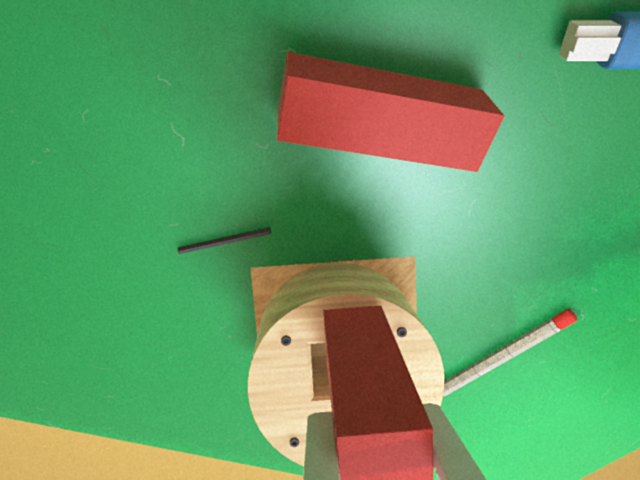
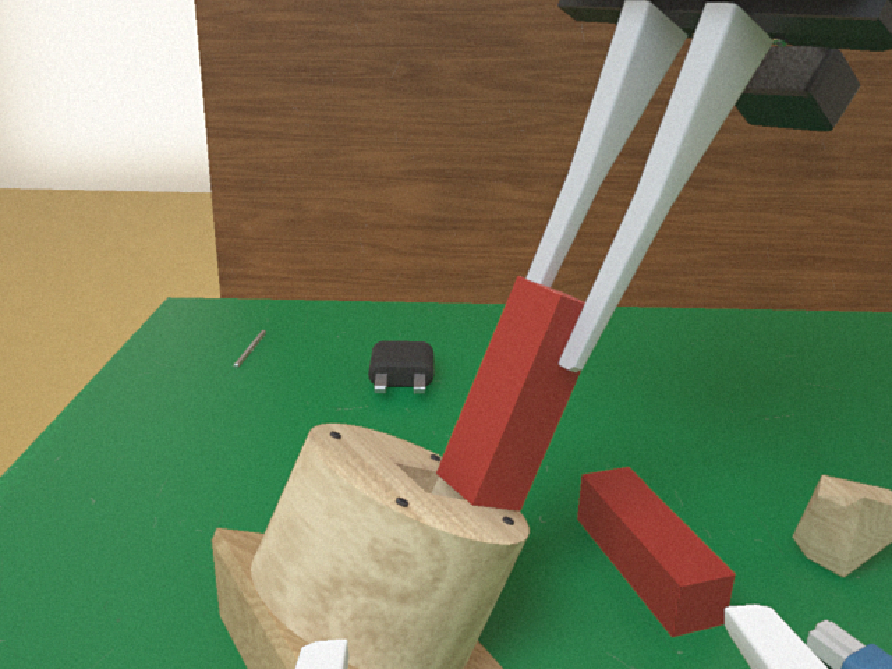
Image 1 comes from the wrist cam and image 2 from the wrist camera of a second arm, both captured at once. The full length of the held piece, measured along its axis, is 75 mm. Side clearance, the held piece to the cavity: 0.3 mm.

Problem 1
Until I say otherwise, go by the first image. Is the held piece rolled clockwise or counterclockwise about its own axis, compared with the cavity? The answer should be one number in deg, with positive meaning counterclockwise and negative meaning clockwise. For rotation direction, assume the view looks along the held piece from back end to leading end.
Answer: 0.4

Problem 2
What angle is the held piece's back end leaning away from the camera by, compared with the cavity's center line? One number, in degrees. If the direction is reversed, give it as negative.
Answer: 2.7

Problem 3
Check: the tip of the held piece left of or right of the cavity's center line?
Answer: Right

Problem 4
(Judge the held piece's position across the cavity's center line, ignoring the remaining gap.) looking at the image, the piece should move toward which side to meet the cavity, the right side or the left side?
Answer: the left side

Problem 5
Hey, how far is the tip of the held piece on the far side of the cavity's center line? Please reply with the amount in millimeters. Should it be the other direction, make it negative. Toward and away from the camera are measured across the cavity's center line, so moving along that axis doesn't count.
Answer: -14.4

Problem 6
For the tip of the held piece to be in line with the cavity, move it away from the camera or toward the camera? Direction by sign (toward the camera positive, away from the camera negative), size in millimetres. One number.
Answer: -14.4

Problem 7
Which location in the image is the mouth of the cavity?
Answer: (340, 369)

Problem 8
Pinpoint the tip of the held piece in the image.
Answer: (353, 333)

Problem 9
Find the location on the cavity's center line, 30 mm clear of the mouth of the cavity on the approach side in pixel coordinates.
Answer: (347, 411)

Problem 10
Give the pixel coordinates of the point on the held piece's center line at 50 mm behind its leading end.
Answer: (371, 409)

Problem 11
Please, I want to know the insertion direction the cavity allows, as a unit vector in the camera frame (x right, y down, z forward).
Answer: [-0.04, -0.21, 0.98]

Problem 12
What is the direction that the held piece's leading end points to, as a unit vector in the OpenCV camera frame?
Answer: [-0.04, -0.26, 0.97]

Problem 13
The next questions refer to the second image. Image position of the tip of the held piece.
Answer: (477, 492)

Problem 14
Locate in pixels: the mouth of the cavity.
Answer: (435, 479)

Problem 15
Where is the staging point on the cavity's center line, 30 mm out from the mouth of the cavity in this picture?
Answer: (471, 401)

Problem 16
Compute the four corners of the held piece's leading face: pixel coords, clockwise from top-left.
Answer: (435, 473), (482, 480), (520, 511), (472, 505)

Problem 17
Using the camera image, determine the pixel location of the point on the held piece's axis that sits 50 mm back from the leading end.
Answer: (532, 362)

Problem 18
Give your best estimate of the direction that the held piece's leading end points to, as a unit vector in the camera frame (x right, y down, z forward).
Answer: [-0.37, 0.92, 0.13]

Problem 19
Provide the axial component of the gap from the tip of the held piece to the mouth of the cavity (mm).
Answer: 0.8 mm

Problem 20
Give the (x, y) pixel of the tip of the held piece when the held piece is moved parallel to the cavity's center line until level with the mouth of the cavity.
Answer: (476, 494)

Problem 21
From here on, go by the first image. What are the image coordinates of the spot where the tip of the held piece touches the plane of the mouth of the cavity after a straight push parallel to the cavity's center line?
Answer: (353, 333)
